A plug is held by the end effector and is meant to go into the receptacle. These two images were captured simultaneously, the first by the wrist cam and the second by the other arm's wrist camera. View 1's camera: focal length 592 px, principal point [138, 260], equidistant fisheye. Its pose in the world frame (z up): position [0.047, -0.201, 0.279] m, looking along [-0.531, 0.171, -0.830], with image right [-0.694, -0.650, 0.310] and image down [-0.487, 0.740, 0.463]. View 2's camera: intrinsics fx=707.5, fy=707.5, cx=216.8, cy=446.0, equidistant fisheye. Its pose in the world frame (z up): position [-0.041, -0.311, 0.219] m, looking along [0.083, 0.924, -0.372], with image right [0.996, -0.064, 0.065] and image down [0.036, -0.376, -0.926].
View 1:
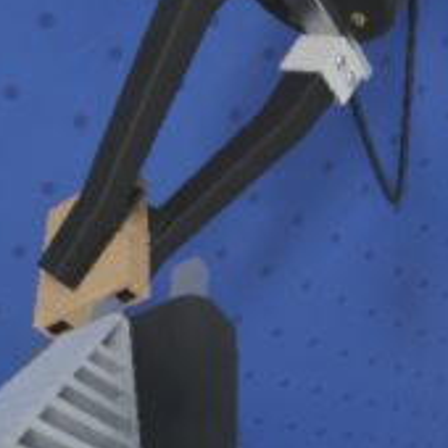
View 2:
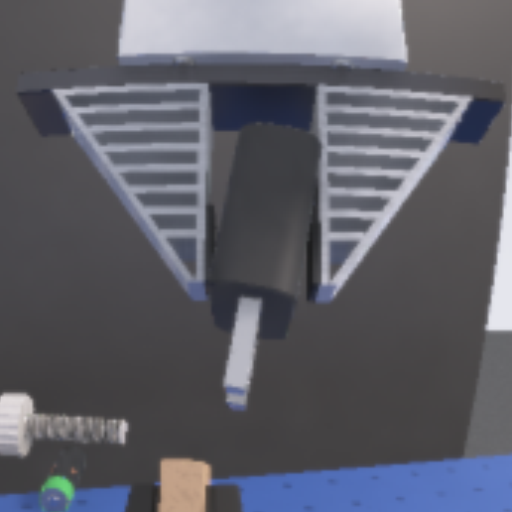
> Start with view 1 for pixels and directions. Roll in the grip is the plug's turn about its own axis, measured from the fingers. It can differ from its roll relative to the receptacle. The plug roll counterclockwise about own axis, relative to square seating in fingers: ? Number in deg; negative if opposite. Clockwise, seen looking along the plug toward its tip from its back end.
0
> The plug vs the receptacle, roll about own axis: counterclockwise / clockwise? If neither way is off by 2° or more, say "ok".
ok
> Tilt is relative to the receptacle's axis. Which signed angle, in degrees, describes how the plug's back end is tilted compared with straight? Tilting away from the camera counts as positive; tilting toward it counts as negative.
-6°
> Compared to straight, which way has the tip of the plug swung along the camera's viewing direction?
Away from the camera
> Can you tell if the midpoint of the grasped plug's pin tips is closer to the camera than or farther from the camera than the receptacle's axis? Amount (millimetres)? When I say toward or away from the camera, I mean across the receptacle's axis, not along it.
26.0 mm closer
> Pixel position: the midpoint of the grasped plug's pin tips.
[148, 285]
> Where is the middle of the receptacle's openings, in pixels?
[89, 313]
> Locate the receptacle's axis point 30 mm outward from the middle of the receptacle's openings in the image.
[83, 413]
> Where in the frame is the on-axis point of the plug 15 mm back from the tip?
[141, 336]
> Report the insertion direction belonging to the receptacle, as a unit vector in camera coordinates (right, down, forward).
[-0.01, -0.73, 0.68]
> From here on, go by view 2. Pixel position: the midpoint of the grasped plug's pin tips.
[234, 400]
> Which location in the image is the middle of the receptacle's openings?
[187, 462]
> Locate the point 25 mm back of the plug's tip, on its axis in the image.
[256, 283]
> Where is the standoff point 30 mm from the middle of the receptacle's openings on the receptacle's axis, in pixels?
[192, 339]
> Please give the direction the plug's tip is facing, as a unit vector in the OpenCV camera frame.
[-0.18, 0.98, -0.07]
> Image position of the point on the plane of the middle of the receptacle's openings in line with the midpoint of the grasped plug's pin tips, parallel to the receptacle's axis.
[233, 460]
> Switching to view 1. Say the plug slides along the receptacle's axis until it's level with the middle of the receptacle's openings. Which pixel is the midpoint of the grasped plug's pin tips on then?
[147, 246]
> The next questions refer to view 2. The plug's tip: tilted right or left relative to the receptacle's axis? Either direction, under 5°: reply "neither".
left
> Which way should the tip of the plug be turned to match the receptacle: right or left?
Right
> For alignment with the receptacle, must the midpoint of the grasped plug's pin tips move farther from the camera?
yes
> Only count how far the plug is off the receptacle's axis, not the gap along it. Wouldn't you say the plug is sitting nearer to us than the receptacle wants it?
Yes
